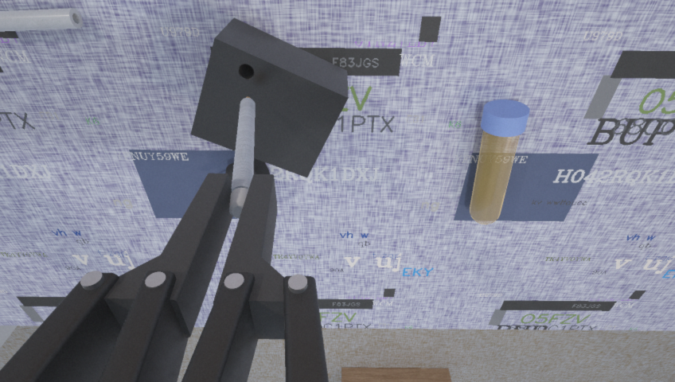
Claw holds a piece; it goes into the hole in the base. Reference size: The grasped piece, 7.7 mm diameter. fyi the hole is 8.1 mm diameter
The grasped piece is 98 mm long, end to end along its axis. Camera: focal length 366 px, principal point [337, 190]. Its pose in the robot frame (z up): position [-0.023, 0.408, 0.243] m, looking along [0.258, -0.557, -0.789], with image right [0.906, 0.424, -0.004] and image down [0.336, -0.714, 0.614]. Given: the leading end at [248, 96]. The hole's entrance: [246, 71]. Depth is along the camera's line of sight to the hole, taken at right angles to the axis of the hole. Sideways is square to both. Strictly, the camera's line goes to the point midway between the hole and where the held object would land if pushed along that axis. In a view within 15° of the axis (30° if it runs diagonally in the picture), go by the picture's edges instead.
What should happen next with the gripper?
Tilt the piece's rear end 8 degrees left and 6 degrees farther from the camera, pivoting on its leading end. Shift the piece 7 mm left and 8 mm closer to the camera. Then push it straight in.
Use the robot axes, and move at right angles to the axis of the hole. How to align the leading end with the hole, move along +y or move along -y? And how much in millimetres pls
9 mm +y
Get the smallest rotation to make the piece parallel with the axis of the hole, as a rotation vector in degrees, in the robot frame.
[4, -9, 0]
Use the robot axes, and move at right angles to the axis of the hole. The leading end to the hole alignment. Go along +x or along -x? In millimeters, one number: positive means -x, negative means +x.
6
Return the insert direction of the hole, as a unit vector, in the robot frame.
[0.00, 0.00, -1.00]
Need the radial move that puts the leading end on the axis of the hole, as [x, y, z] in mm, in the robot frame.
[-5.6, 8.8, 0.0]
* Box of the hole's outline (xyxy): [238, 64, 253, 79]
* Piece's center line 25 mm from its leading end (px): [246, 116]
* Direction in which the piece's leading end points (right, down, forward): [-0.16, -0.60, 0.78]
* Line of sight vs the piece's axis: 23 degrees
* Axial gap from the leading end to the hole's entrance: 9 mm
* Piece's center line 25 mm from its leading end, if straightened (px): [238, 117]
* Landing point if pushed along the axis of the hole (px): [251, 90]
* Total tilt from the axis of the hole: 10 degrees
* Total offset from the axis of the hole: 10 mm
